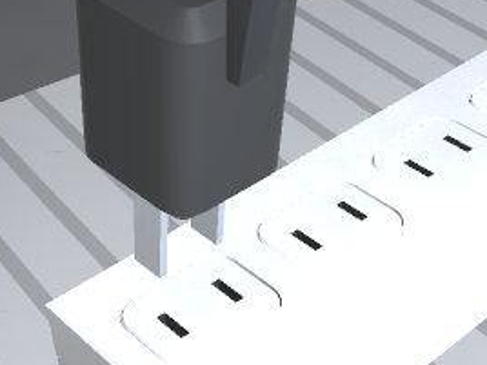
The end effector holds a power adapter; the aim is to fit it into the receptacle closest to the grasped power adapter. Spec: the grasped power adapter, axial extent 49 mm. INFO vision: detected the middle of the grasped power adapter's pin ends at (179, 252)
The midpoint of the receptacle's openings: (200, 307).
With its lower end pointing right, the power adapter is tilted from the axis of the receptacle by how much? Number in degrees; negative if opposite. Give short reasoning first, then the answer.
Lower end at (179, 252)
30 mm back along its center line: (183, 94)
If it were straight, that would be at (167, 95)
The difference has a component of 15.9 px right
At about 6.96 px/mm, that's 15.9 / 6.96 = 2.3 mm
Its top leans asin(2.3 / 30) = 4° that way, so its lower end points left
=> -4
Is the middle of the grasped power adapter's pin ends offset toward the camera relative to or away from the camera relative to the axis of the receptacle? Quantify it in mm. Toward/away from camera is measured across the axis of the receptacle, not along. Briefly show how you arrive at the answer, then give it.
Lower end at (179, 252), receptacle at (200, 307)
Gap along the axis ≈ 12.0 mm
Pushed straight in, it lands at (183, 302)
Its miss has a component of 5.7 px away from the camera
Scale that way ≈ 3.97 px/mm
Offset = 5.7 / 3.97 = 1.4 mm
=> 1.4 mm away
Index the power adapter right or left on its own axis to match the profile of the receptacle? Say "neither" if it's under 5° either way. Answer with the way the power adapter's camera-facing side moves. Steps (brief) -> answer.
Across its lower end, its midline runs from (147, 270) to (209, 234)
Matched to the receptacle, that would run from (146, 269) to (211, 235)
So it's rolled about 3° right
=> neither
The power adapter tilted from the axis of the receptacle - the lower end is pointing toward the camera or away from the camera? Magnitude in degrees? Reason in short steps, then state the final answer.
If it were straight, the power adapter would be seen about 49° from end-on
It's seen about 49° from end-on
Its top leans 49 - 49 = 0°
=> 0°
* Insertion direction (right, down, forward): [0.01, 0.68, 0.73]
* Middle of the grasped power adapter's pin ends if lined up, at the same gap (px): (197, 256)
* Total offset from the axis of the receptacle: 3.3 mm
